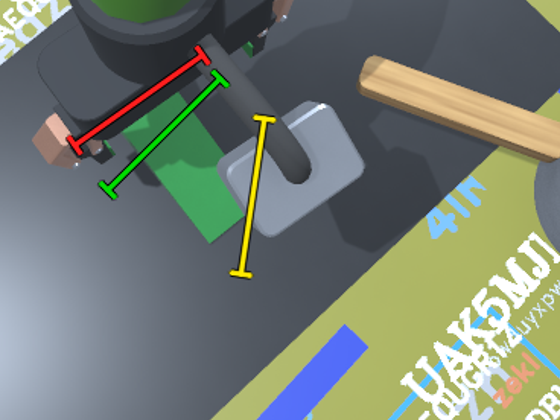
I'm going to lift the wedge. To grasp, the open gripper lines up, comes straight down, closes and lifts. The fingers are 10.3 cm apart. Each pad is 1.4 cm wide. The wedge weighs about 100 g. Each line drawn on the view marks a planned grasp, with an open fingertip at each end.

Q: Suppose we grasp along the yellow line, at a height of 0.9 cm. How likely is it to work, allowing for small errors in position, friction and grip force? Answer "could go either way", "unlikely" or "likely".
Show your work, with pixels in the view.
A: Open fingertips: [241, 274] and [264, 118]
Way in: clear.
The fingers overlap it by 0.1 cm from their tips.
They only catch its edge, so the first finger pushes it aside.
Answer: unlikely
